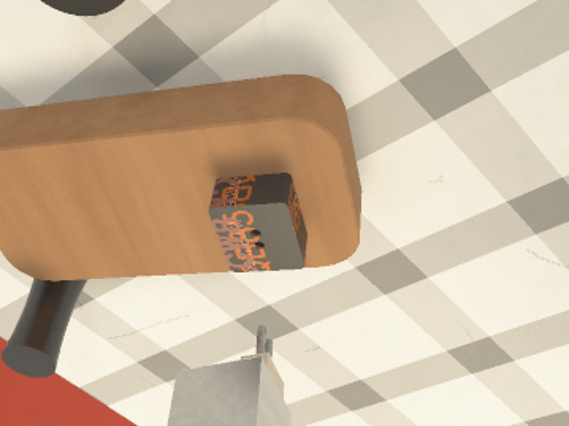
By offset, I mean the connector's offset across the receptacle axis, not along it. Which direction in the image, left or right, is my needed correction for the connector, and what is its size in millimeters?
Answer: Left, 4.0 mm
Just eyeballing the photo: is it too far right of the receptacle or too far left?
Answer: It's too far right.
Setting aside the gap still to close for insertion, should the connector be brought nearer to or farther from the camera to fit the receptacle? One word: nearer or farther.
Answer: farther
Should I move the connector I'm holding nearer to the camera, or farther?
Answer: I should move it farther.
